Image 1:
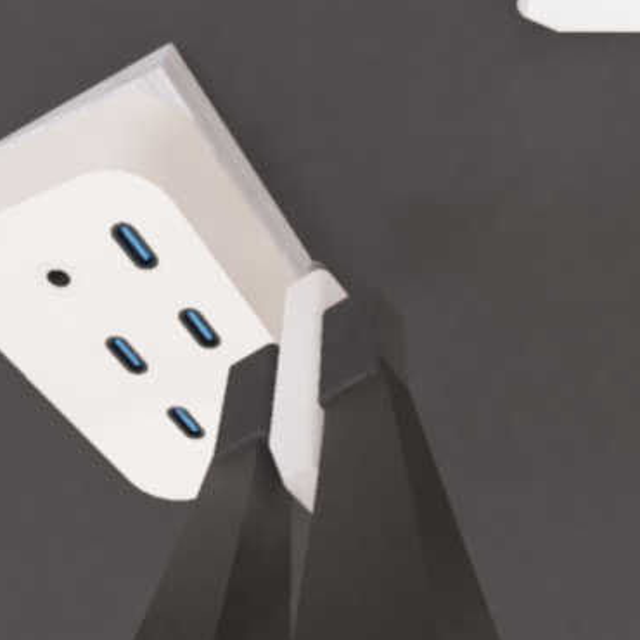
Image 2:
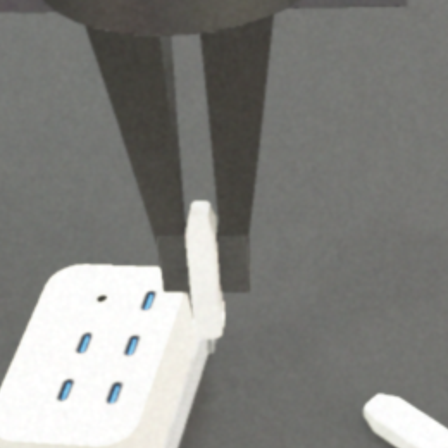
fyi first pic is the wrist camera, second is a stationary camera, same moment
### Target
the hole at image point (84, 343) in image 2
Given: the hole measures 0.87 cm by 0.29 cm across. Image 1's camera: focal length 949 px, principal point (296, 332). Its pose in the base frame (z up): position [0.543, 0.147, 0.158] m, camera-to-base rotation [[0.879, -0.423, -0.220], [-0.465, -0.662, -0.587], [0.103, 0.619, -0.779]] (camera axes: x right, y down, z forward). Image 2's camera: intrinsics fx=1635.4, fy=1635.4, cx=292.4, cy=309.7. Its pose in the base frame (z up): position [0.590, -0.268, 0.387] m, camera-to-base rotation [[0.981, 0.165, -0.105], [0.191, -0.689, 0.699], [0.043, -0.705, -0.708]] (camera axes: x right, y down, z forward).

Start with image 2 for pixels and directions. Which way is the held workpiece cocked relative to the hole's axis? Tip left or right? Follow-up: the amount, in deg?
6 degrees left
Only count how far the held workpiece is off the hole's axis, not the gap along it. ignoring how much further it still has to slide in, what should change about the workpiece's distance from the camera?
make it farther
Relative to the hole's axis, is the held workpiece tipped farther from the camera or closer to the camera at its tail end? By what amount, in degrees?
5 degrees farther
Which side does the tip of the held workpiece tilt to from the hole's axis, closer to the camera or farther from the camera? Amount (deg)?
5 degrees closer
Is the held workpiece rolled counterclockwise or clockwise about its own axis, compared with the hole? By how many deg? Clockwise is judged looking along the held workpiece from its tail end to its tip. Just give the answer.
9 degrees counterclockwise
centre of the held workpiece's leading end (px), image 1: (326, 279)
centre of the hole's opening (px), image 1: (126, 355)
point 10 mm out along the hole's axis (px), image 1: (116, 396)
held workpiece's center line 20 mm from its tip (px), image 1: (322, 352)
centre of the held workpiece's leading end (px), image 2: (211, 345)
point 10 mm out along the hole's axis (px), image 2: (77, 319)
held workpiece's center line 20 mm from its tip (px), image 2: (206, 291)
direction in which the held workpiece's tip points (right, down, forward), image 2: [0.04, 0.80, 0.60]
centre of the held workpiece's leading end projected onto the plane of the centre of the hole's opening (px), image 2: (211, 346)
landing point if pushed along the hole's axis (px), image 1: (326, 277)
